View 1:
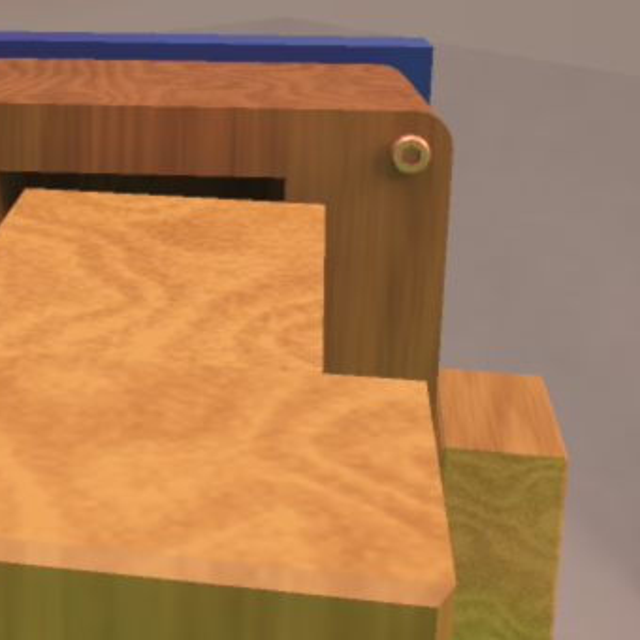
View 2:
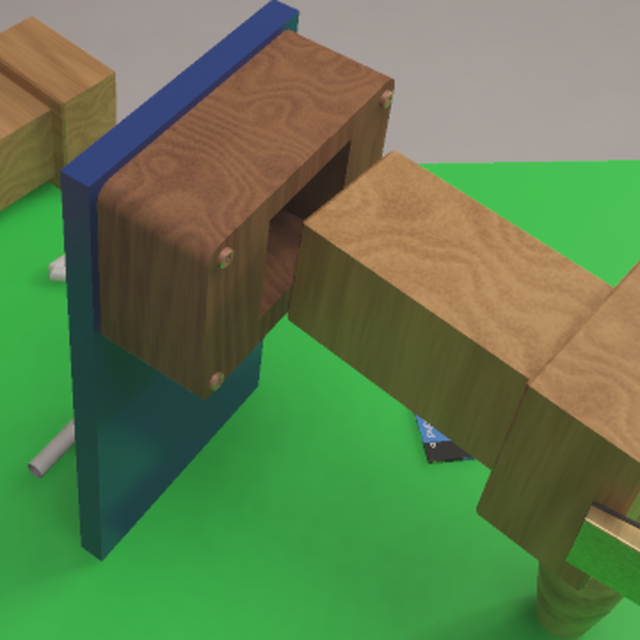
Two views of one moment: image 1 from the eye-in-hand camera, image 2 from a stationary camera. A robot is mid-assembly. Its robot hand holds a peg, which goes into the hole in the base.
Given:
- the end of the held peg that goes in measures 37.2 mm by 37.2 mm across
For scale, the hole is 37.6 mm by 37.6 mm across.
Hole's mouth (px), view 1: [137, 310]
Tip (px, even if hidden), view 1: [170, 332]
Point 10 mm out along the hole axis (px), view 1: [135, 337]
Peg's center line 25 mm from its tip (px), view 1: [146, 418]
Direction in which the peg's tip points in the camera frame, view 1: [0.20, -0.25, 0.95]
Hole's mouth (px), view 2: [305, 229]
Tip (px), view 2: [337, 232]
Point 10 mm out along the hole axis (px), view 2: [337, 247]
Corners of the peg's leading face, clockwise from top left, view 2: [302, 221], [387, 153], [367, 242], [287, 311]
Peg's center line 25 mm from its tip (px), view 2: [414, 286]
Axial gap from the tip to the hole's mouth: 7.1 mm
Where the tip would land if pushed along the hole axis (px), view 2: [314, 220]
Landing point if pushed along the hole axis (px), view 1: [170, 313]
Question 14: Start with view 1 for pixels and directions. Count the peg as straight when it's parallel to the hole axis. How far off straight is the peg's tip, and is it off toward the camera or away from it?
2°, toward the camera
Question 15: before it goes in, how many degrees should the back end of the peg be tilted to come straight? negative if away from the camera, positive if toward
+2°
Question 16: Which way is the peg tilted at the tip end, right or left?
Right
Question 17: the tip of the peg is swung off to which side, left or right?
right
